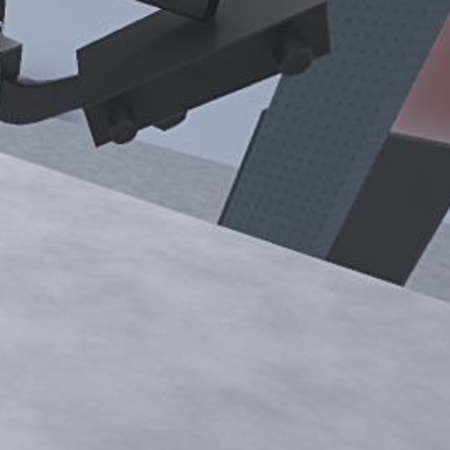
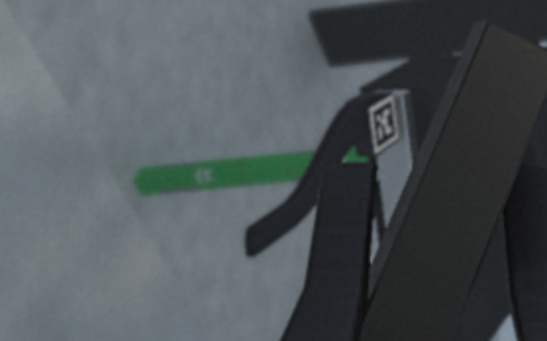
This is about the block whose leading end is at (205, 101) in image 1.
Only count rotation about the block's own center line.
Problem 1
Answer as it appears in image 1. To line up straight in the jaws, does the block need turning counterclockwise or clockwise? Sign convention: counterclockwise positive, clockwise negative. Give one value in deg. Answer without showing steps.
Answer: -25
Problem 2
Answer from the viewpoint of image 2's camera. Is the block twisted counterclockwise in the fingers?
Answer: No
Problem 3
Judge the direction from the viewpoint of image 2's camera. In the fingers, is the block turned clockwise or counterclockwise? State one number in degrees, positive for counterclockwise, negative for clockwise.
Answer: -25
